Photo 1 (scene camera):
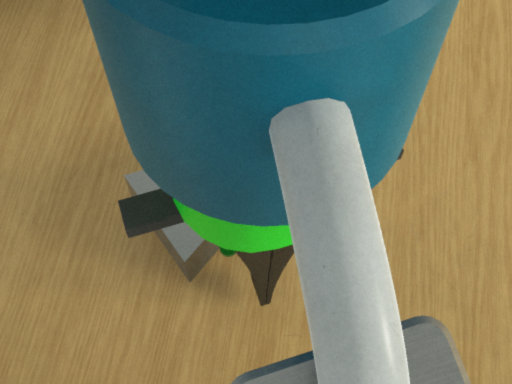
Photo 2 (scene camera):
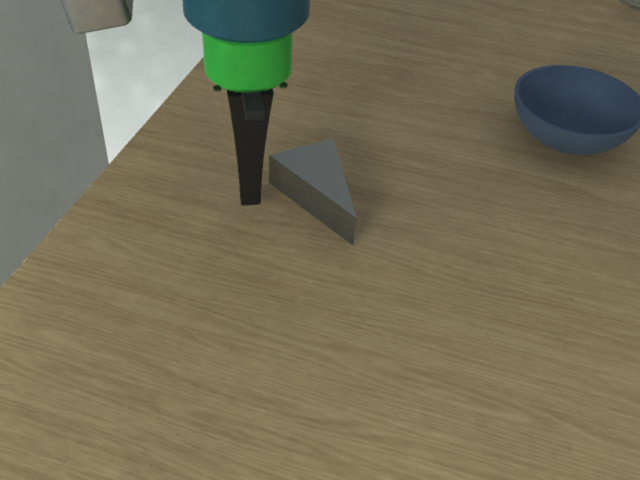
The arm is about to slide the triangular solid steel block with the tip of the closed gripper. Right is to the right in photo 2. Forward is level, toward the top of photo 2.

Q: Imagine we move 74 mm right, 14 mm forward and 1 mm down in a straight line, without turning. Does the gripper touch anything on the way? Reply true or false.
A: true
